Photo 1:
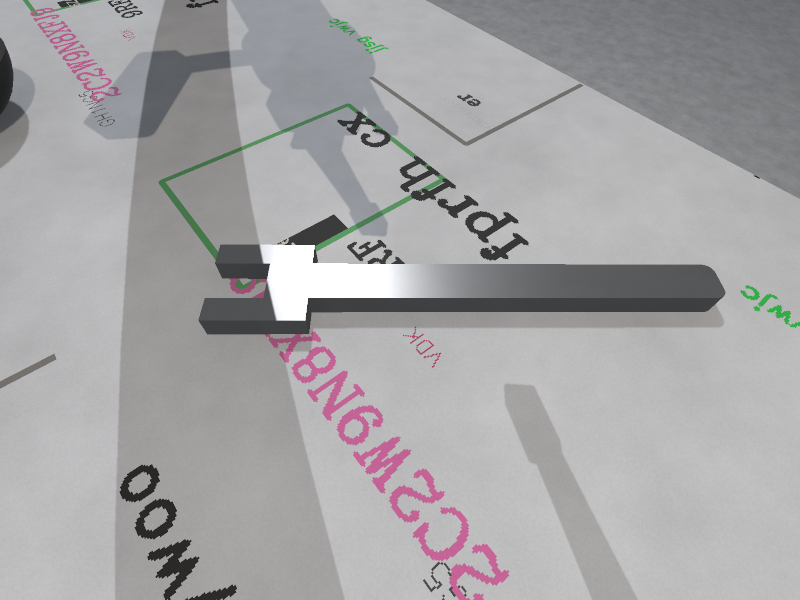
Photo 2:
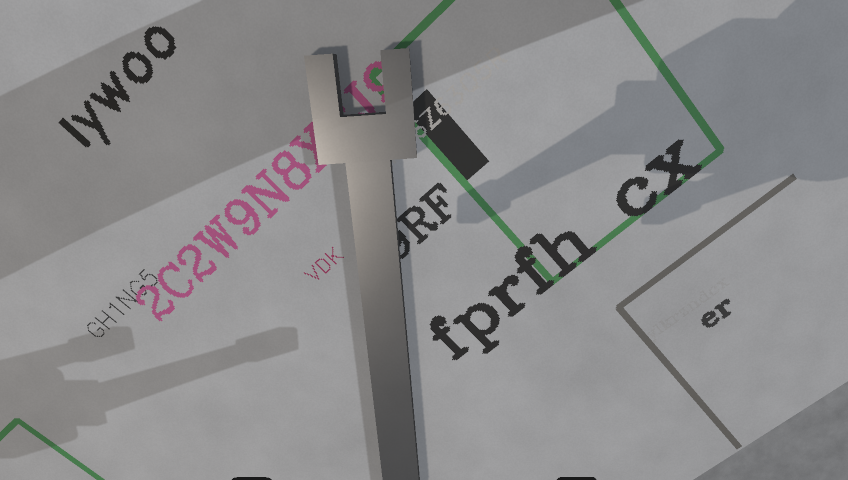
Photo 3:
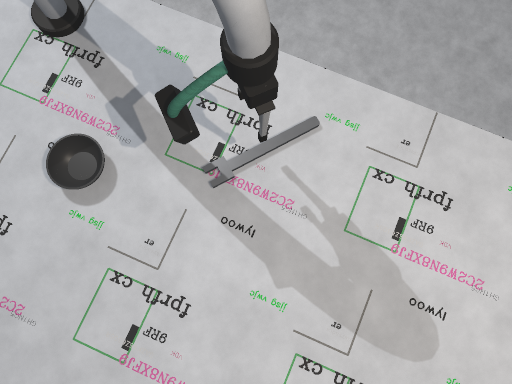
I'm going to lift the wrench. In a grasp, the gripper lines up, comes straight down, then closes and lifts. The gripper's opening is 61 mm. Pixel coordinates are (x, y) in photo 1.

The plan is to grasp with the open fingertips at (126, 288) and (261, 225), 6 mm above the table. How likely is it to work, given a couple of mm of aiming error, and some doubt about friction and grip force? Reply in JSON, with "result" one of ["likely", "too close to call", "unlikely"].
{"result": "unlikely"}
